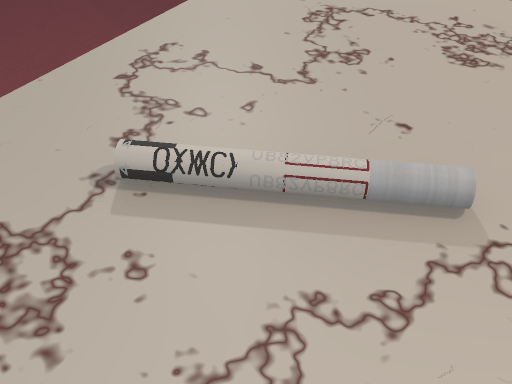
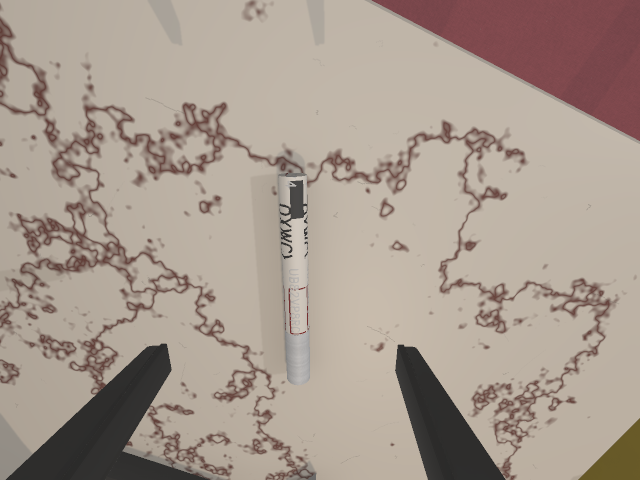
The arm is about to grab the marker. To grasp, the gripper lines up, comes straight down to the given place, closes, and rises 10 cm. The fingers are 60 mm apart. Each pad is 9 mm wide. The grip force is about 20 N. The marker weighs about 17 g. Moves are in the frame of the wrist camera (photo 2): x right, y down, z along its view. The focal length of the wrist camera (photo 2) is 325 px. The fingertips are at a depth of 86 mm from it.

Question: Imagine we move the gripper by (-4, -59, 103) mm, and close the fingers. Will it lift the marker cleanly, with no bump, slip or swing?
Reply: Yes.
